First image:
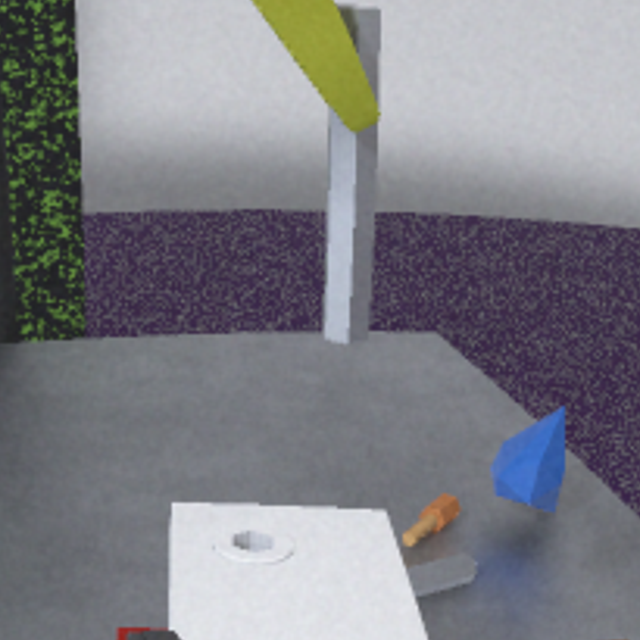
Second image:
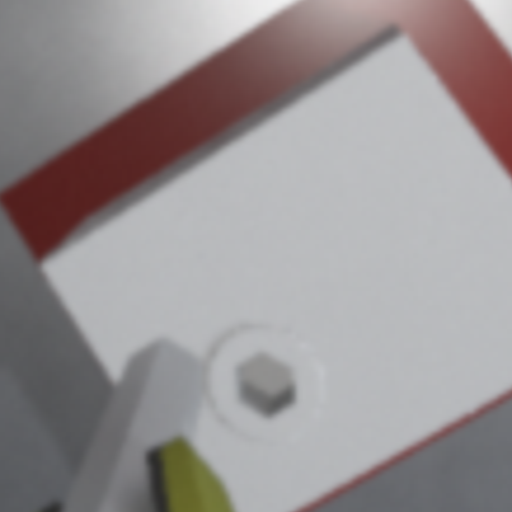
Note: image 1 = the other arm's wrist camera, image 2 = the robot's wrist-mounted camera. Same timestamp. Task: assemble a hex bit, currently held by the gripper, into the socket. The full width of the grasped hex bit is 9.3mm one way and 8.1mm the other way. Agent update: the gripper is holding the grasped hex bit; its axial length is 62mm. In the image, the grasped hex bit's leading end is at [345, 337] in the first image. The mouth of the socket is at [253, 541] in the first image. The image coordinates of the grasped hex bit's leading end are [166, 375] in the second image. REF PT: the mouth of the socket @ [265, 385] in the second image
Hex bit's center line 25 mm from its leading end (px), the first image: [350, 207]
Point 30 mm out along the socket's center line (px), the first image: [260, 402]
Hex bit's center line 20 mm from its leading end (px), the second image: [148, 431]
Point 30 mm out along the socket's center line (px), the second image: [250, 455]
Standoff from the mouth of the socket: 43.9 mm
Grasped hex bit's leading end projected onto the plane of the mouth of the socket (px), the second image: [204, 290]
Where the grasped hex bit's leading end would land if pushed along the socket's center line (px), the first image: [327, 544]

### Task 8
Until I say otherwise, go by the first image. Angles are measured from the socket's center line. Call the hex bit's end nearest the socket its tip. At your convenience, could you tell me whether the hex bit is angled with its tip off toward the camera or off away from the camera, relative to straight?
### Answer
Away

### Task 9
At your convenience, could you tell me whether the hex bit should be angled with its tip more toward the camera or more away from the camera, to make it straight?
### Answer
Toward

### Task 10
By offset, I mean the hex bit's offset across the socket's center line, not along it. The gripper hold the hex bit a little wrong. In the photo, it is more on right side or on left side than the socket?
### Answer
Right side

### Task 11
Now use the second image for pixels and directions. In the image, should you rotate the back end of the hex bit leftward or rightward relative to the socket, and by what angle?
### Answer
Leftward, 2°

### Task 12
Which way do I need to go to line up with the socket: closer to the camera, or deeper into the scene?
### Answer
Deeper into the scene.

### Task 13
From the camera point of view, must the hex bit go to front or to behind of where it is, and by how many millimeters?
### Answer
To behind, 9.5 mm
